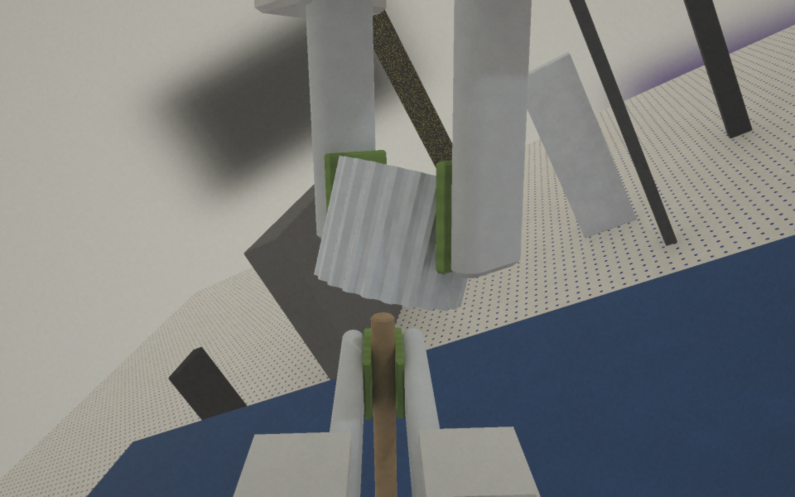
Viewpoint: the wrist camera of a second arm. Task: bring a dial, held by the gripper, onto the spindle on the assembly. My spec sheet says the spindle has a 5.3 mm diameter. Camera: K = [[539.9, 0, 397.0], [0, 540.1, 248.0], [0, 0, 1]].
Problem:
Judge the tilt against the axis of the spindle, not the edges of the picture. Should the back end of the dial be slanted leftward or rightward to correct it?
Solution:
It should be slanted leftward.

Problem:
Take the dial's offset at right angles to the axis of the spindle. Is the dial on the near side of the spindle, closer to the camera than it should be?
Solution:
Yes

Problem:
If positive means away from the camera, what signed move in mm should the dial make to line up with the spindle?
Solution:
+20.1 mm

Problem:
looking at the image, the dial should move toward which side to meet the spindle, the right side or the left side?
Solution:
the left side

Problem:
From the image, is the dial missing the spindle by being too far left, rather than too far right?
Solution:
No

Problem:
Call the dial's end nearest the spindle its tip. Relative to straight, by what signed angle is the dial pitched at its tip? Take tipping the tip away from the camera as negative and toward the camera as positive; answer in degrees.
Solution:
+7.2°

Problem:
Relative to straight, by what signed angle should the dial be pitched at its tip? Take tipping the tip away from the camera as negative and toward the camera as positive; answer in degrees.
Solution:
-7.2°
